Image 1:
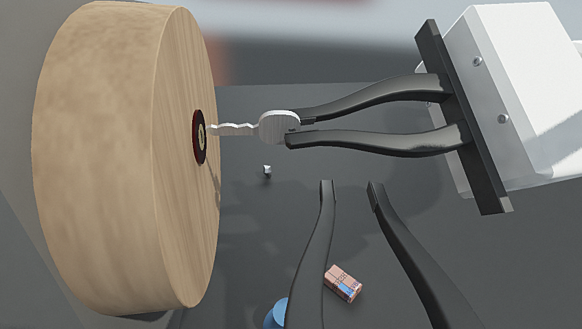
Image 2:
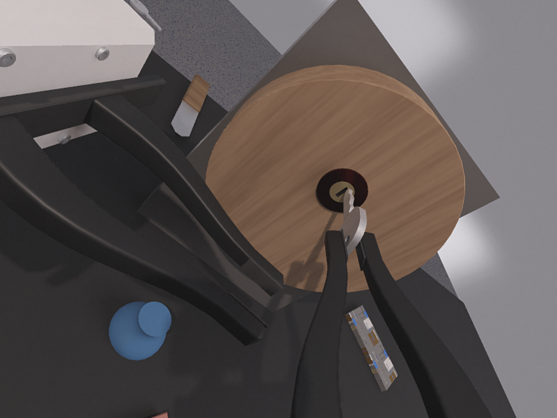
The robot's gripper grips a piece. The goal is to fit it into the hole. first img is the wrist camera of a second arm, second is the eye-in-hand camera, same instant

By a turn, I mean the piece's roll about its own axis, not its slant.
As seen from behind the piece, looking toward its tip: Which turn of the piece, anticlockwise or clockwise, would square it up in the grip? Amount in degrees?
21° anticlockwise
